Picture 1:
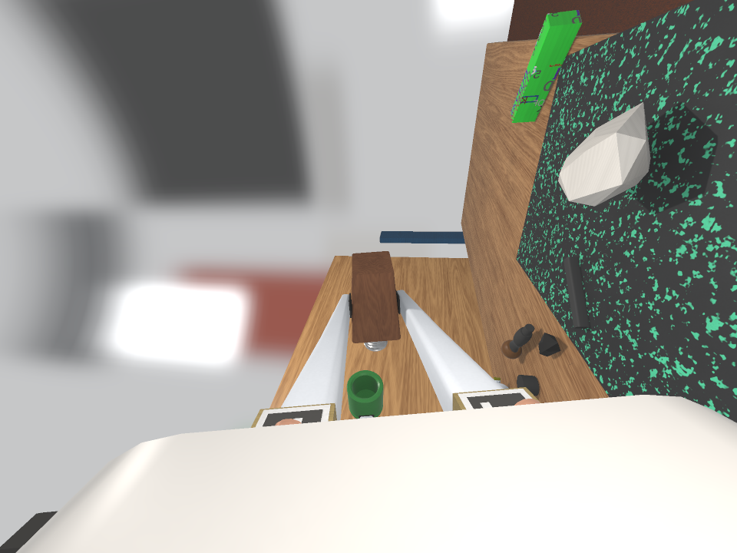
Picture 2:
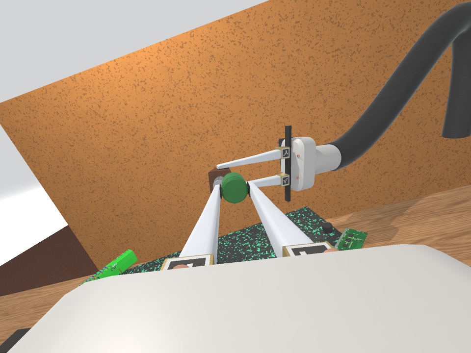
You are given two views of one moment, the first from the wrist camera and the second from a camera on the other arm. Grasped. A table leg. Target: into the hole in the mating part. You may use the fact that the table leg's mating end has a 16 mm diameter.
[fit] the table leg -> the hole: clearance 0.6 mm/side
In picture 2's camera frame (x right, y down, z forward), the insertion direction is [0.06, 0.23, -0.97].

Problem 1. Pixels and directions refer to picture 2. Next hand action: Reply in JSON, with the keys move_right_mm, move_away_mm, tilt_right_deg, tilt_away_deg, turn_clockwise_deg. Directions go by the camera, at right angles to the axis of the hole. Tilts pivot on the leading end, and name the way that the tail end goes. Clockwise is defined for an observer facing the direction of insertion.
{"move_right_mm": 14.9, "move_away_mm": -9.3, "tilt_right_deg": -2, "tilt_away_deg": 2, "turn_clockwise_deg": 0}

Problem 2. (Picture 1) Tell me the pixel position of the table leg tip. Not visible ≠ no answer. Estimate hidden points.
(375, 342)

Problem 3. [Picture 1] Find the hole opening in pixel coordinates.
(365, 385)

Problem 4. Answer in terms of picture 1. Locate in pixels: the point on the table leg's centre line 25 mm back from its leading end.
(374, 315)

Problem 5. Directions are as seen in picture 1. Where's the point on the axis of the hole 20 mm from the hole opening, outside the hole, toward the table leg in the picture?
(364, 365)

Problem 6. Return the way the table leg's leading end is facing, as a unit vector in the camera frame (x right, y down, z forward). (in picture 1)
[0.05, 0.80, 0.59]

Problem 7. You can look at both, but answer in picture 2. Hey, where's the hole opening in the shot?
(233, 183)

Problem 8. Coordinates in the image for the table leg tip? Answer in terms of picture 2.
(219, 186)

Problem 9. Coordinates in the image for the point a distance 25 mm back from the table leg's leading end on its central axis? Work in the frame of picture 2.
(220, 180)

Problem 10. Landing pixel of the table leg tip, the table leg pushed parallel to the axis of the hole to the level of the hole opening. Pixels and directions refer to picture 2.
(219, 193)

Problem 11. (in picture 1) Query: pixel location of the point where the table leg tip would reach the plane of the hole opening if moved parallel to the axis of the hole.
(376, 365)
